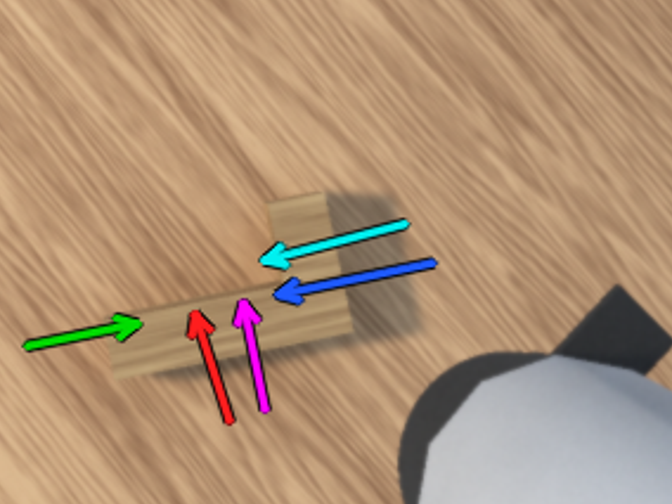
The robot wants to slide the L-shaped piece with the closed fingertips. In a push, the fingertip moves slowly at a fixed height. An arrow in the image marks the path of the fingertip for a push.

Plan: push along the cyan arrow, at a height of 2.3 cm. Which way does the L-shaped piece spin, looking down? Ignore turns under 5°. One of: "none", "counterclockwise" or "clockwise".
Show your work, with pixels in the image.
The push goes from (405, 224) to (265, 260).
In the image, it goes mostly left.
The center of mass is at (245, 302).
The push's line passes above the center of mass.
Pushing left, above the center of mass, turns it counterclockwise.
Answer: counterclockwise
